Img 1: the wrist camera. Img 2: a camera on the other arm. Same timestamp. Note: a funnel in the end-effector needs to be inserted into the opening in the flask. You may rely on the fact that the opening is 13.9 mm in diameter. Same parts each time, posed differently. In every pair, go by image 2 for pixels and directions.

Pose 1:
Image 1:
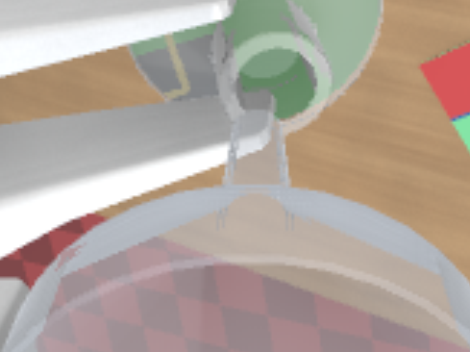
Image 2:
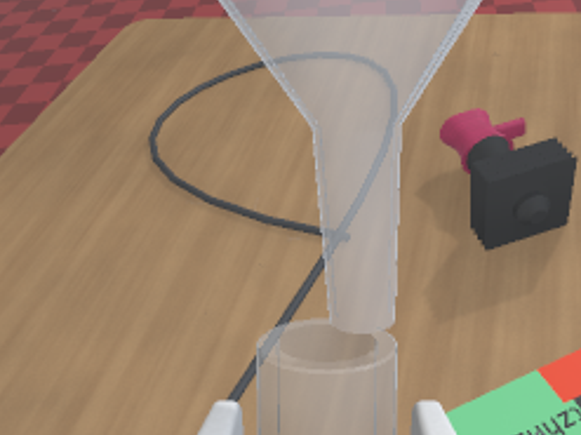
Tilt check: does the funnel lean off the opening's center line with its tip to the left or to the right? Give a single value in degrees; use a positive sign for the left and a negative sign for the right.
-2.3
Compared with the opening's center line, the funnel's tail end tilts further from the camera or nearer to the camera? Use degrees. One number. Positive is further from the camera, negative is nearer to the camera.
-6.3
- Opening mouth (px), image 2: (326, 341)
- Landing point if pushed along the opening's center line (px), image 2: (361, 356)
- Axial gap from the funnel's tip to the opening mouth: 5.2 mm

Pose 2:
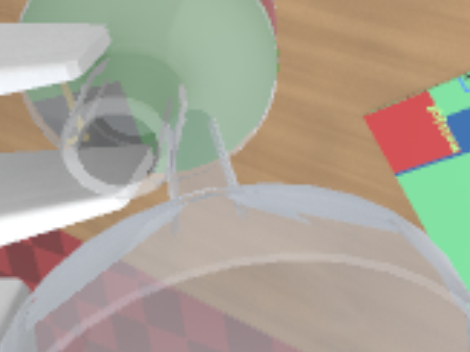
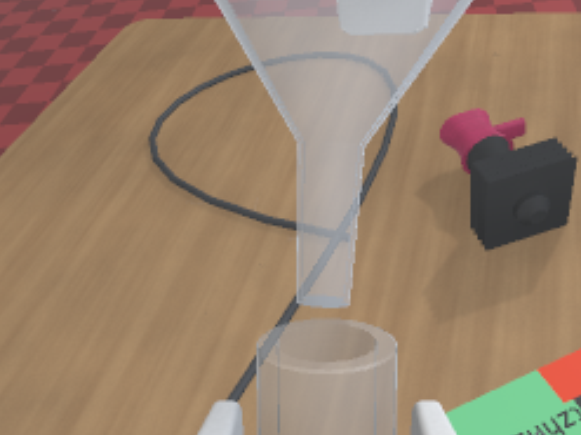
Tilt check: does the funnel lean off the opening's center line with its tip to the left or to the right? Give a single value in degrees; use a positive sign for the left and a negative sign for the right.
+3.1
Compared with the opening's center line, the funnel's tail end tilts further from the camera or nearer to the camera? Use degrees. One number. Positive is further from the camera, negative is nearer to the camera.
+9.9
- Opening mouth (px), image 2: (326, 341)
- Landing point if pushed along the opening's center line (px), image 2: (322, 310)
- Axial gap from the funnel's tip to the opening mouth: 1.2 mm

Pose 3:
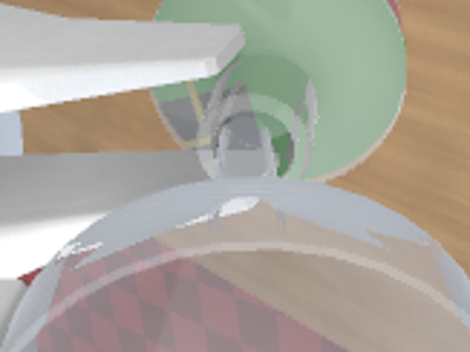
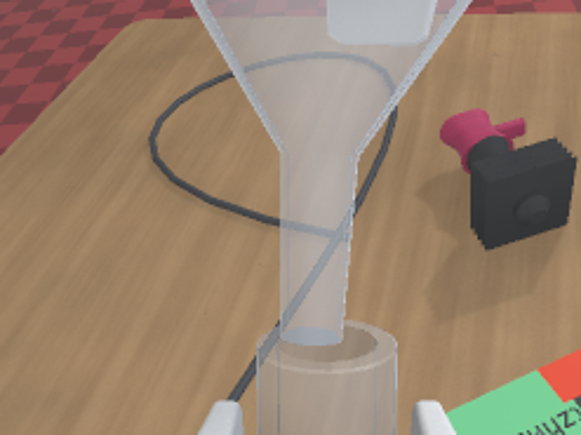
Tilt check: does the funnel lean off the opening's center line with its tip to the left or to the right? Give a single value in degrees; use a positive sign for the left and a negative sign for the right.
+2.8
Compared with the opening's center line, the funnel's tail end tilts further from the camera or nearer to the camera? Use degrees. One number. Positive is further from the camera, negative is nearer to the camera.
+8.1
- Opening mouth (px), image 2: (326, 341)
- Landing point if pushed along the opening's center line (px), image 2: (311, 343)
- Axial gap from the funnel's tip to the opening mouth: 0.8 mm

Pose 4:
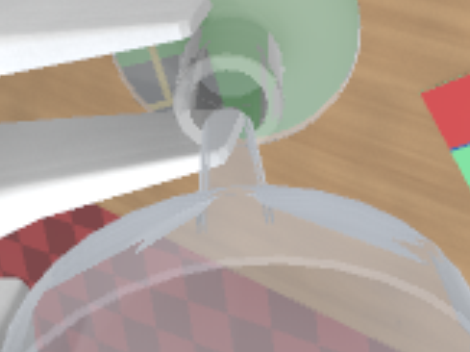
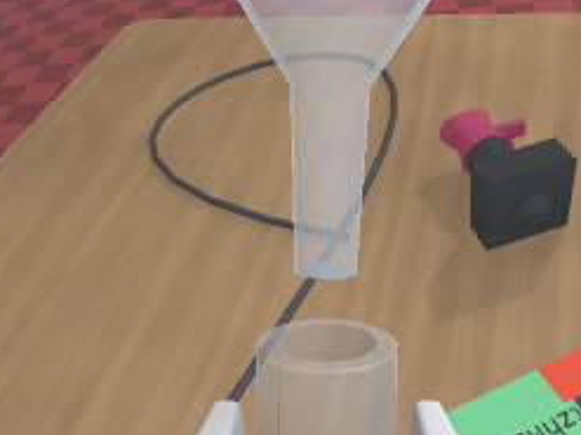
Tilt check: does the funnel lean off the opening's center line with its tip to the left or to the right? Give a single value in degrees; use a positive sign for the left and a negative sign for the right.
+1.5
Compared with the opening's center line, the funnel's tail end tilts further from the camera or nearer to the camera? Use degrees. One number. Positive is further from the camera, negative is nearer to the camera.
+4.4
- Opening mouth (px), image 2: (326, 341)
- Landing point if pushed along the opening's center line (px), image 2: (325, 340)
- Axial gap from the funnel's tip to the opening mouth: 9.8 mm

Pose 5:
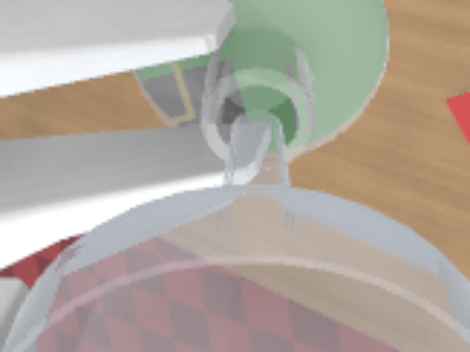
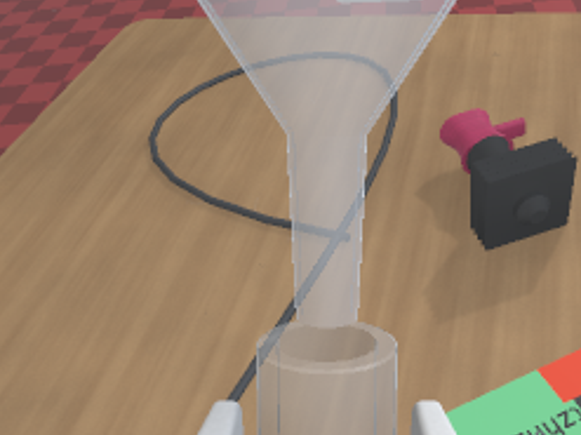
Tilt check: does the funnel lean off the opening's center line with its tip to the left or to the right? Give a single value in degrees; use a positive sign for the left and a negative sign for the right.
0.0
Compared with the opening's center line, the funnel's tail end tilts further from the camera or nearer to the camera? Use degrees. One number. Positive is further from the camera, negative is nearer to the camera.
0.0
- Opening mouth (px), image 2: (326, 341)
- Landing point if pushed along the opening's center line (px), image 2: (326, 341)
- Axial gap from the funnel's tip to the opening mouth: 3.6 mm

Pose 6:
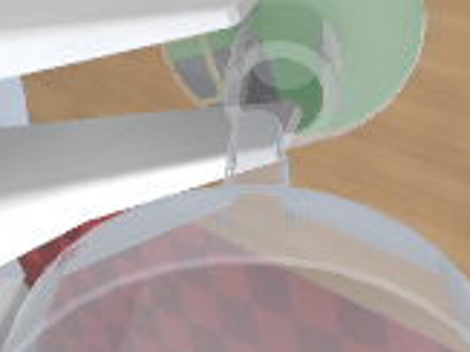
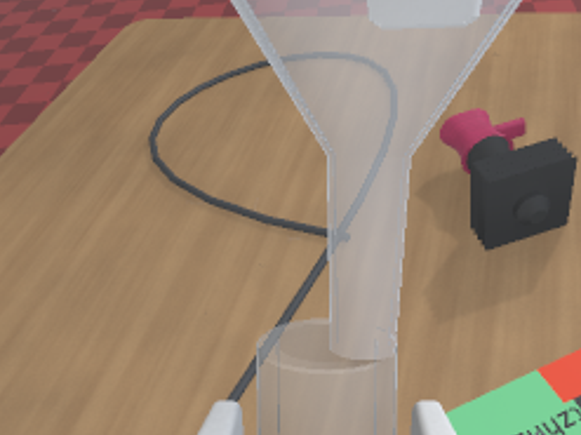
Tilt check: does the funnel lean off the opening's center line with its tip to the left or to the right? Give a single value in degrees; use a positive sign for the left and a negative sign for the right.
+1.2
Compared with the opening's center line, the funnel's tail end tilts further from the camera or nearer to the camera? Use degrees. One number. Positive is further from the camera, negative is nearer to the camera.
+3.8
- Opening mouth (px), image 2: (326, 341)
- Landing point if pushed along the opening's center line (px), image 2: (362, 357)
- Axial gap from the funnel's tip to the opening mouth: 1.1 mm
